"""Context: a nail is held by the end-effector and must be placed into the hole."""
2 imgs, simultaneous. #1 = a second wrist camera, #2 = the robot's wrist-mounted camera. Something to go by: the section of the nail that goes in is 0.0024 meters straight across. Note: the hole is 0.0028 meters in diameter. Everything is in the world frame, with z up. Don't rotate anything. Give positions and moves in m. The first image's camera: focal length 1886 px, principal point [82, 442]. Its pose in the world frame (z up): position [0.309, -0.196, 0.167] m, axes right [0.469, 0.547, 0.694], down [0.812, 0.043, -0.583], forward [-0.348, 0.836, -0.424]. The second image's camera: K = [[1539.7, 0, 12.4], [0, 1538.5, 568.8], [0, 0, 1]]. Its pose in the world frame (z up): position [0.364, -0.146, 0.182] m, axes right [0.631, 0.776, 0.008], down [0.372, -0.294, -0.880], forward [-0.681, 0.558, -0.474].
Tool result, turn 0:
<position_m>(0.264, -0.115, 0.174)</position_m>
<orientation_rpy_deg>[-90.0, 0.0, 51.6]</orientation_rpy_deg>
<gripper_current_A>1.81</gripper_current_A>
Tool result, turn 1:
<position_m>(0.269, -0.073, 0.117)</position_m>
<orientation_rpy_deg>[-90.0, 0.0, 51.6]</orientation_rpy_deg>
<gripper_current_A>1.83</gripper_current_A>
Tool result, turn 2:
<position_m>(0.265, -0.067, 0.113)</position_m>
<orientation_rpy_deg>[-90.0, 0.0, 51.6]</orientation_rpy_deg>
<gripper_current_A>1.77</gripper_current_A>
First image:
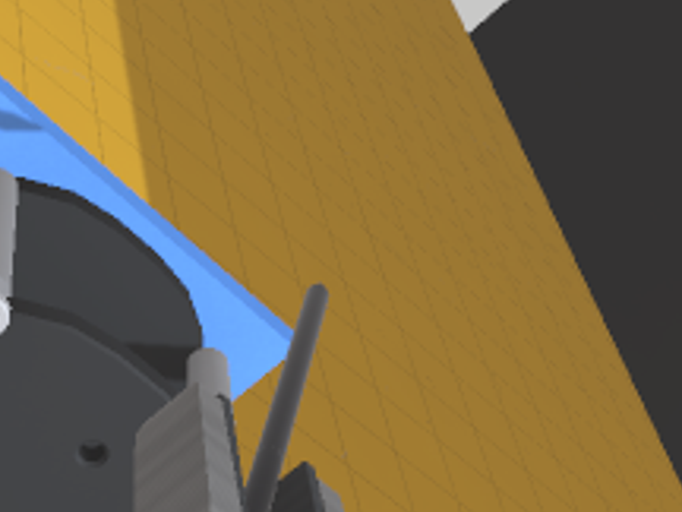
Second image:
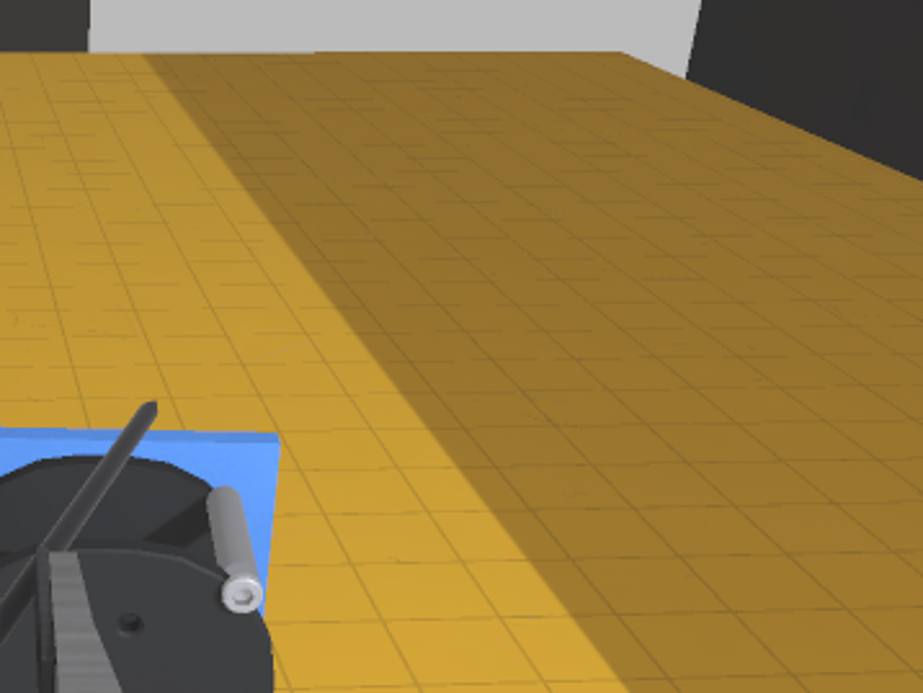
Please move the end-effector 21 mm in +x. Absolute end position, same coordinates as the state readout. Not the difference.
(0.286, -0.067, 0.113)
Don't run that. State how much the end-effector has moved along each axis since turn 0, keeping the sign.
(0.001, 0.048, -0.061)
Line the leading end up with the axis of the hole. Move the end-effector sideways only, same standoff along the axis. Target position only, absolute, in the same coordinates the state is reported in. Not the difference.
(0.264, -0.068, 0.081)
